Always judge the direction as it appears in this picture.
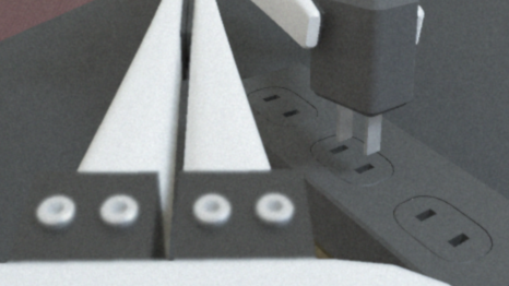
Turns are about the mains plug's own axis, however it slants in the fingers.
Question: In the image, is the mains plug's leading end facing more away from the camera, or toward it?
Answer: away
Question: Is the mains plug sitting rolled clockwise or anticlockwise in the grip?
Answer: anticlockwise
